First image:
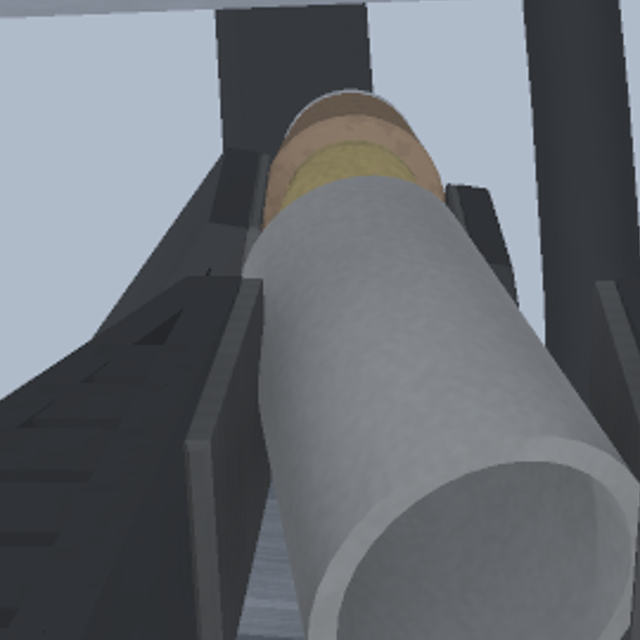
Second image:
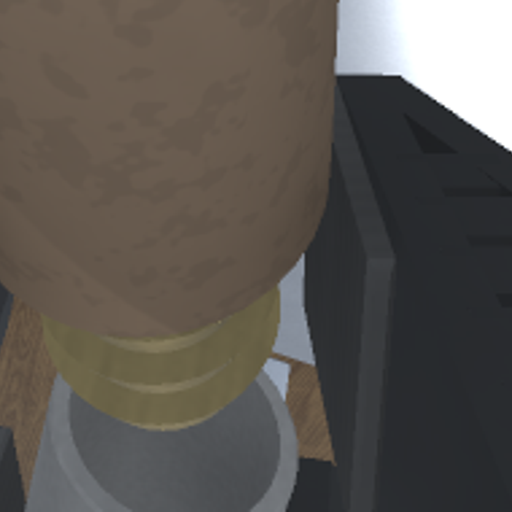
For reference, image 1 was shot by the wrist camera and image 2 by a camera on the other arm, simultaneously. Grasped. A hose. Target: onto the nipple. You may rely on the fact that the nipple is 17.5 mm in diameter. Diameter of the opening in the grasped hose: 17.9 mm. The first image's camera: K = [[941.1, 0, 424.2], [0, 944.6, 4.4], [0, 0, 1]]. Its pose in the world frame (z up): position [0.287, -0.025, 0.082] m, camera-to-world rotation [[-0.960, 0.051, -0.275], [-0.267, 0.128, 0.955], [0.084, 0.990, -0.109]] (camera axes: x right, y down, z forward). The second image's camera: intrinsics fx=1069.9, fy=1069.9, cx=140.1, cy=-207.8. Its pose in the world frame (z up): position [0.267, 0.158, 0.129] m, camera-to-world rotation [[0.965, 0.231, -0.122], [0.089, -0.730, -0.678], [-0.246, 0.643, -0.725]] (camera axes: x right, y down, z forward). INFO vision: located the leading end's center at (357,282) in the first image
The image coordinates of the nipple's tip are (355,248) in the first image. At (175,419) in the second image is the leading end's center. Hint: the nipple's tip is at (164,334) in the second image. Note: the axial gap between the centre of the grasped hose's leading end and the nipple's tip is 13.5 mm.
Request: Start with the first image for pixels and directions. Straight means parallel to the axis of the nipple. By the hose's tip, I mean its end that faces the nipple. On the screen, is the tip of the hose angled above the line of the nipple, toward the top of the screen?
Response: Yes
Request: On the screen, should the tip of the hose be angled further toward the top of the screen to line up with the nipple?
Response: No
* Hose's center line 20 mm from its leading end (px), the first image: (422,434)
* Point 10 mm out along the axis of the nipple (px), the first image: (357,273)
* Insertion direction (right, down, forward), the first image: [-0.09, 0.02, 1.00]
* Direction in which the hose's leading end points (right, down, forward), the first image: [-0.29, -0.26, 0.92]
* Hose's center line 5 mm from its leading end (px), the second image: (163,461)
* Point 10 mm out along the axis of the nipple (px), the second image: (171,399)
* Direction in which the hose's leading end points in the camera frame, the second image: [0.19, -0.92, -0.35]
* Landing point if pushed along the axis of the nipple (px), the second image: (165,334)
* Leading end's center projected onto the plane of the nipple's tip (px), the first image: (355,247)
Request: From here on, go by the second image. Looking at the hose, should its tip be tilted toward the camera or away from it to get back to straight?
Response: toward
